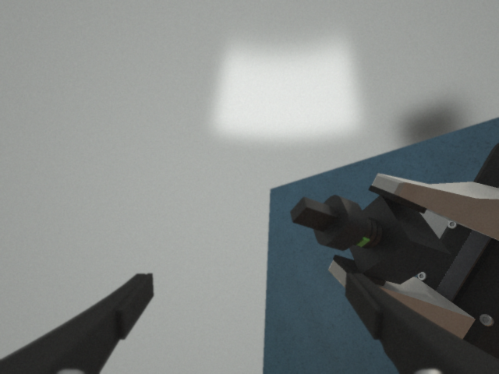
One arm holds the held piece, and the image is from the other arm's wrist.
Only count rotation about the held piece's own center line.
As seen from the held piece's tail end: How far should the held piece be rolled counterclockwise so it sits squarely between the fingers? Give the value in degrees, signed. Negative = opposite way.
-27
